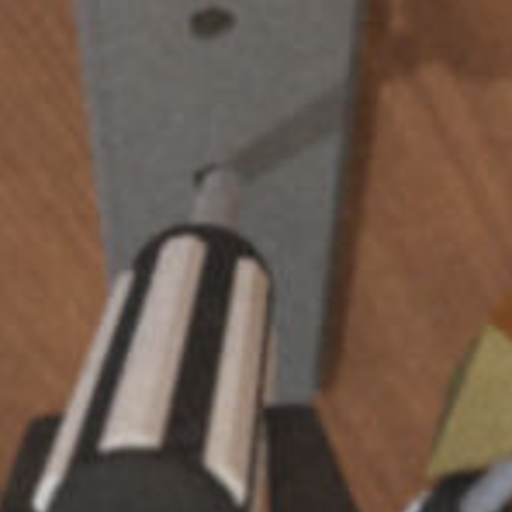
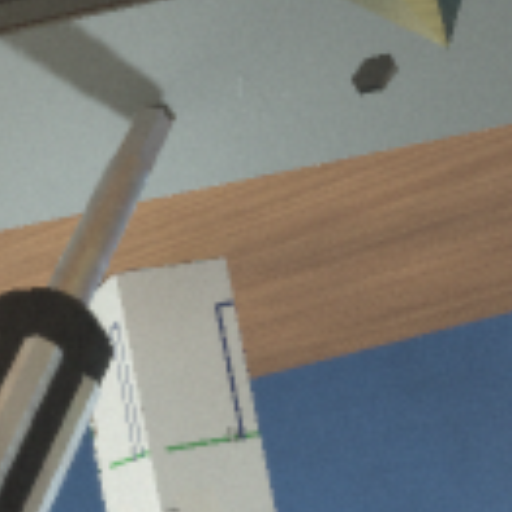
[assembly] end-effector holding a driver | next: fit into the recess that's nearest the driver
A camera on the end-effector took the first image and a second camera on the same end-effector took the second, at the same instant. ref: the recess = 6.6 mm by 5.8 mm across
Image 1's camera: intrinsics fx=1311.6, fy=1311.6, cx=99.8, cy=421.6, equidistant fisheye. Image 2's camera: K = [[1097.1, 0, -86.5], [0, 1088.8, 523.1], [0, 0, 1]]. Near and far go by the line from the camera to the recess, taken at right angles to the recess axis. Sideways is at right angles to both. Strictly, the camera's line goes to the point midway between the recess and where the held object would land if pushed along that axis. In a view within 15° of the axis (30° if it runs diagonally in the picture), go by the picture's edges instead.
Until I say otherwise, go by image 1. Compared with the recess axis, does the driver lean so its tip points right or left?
Right
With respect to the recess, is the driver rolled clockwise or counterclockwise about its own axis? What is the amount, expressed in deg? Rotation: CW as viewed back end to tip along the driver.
1° counterclockwise
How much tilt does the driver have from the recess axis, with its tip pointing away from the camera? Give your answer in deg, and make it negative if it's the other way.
+32
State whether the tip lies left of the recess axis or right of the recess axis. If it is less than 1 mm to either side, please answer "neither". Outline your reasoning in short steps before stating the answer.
Tip at (223, 185), recess at (213, 179)
Gap along the axis ≈ 1.5 mm
Pushed straight in, it lands at (223, 176)
Its miss has a component of 9.6 px right
Scale that way ≈ 6.86 px/mm
Offset = 9.6 / 6.86 = 1.4 mm
So: Right
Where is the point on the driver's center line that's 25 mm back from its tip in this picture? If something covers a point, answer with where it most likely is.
(210, 247)
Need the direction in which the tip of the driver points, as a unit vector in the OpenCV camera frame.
[0.16, -0.48, 0.86]
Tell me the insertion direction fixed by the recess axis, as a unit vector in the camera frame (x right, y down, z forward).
[0.00, -0.87, 0.49]
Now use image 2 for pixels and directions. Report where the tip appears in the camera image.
(152, 120)
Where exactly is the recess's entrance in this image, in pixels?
(153, 122)
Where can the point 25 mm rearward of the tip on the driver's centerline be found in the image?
(89, 252)
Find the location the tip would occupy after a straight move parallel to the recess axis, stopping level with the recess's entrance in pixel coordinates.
(150, 114)
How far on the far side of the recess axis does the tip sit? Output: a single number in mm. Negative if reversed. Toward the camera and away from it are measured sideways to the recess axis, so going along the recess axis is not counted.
-1.4
